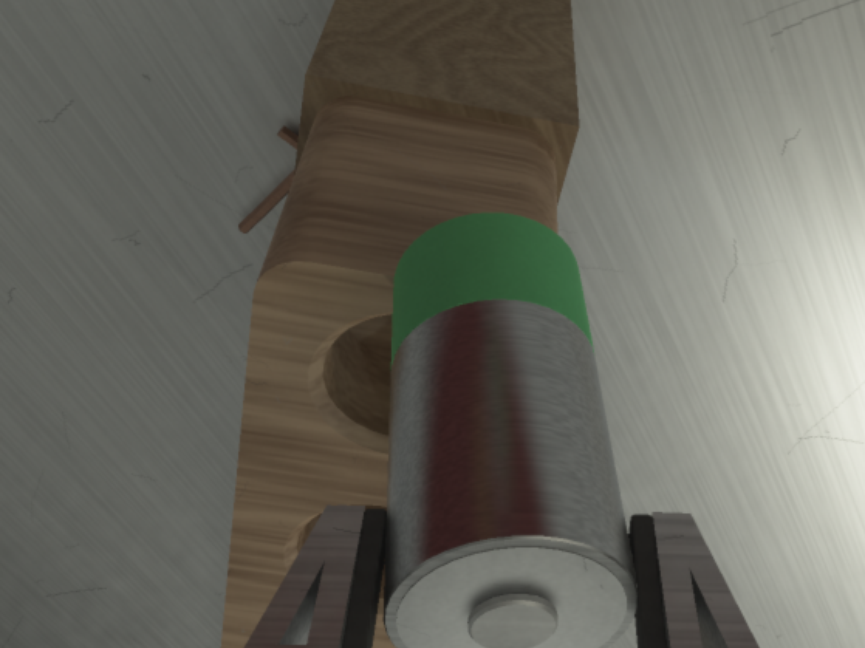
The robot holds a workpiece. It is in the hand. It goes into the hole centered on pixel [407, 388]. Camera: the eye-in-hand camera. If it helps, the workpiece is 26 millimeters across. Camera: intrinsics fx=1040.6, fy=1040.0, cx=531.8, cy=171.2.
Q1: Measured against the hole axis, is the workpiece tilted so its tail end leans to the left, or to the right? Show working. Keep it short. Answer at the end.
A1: Tip at (487,283)
50 mm back along its center line: (512,616)
If it were straight, that would be at (467,602)
The difference has a component of 47.4 px to the right
At about 9.94 px/mm, that's 47.4 / 9.94 = 4.8 mm
Its tail end leans asin(4.8 / 50) = 6° that way, so its tip points to the left
Answer: Right
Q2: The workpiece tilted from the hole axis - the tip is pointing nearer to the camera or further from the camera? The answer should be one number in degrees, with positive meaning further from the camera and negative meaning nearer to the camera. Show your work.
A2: Tip at (487,283)
50 mm back along its center line: (512,616)
If it were straight, that would be at (467,602)
The difference has a component of 13.2 px further from the camera
At about 6.1 px/mm, that's 13.2 / 6.1 = 2.2 mm
Its tail end leans asin(2.2 / 50) = 3° that way, so its tip points nearer to the camera
Answer: -3
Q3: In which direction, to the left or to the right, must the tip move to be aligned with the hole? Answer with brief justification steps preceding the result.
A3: Tip at (487,283), hole at (407,388)
Gap along the axis ≈ 2.8 mm
Pushed straight in, it lands at (487,271)
Its miss has a component of 67.5 px to the right
Scale that way ≈ 6.77 px/mm
Offset = 67.5 / 6.77 = 10.0 mm
Answer: Left
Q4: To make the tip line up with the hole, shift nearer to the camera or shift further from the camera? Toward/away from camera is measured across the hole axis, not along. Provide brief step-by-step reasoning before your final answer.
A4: Tip at (487,283), hole at (407,388)
Gap along the axis ≈ 2.8 mm
Pushed straight in, it lands at (487,271)
Its miss has a component of 124.1 px nearer to the camera
Scale that way ≈ 5.08 px/mm
Offset = 124.1 / 5.08 = 24.4 mm
Answer: Further
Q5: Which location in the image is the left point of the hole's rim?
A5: (320,380)
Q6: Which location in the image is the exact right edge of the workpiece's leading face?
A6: (578,286)
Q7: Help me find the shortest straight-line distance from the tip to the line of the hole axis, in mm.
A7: 26.4
